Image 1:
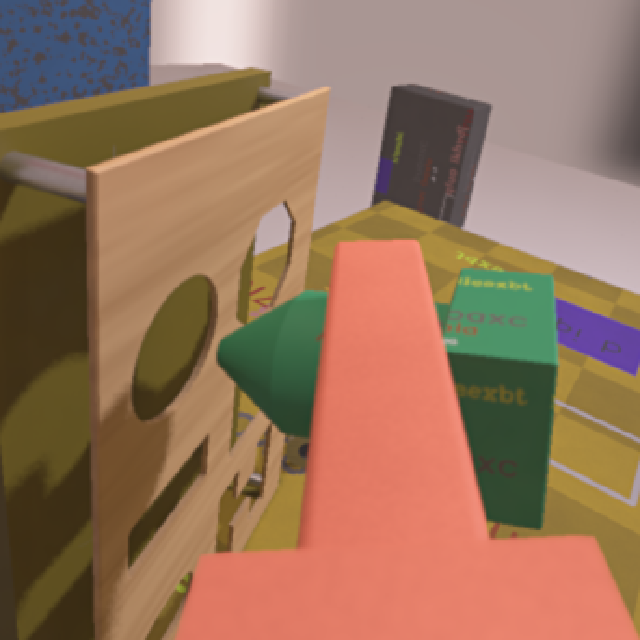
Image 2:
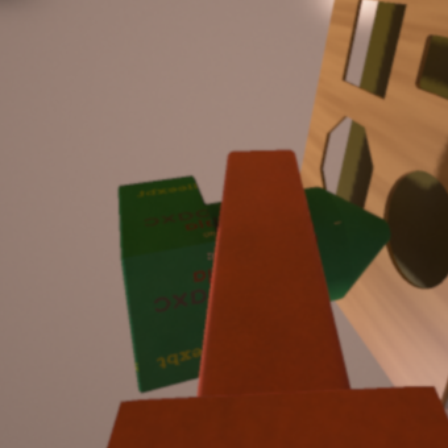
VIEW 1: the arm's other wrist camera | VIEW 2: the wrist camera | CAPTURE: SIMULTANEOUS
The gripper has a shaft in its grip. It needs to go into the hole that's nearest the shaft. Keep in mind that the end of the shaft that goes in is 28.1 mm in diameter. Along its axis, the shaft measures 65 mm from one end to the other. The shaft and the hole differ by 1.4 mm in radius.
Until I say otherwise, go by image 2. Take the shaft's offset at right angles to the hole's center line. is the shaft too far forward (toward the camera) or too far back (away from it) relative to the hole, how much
too far back, 1.8 mm
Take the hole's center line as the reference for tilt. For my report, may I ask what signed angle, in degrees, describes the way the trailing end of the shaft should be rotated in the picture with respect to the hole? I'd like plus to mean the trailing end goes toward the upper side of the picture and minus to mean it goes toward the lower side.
+9°
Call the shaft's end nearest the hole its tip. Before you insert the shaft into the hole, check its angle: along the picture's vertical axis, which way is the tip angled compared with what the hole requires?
Up
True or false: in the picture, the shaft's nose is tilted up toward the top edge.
True
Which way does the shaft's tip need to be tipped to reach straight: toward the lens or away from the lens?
Away from the lens, by 6°.
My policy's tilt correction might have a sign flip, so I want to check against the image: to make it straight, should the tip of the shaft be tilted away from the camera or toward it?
The tip should be tilted away from the camera.
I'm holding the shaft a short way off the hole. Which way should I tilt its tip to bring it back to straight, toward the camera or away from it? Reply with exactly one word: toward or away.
away
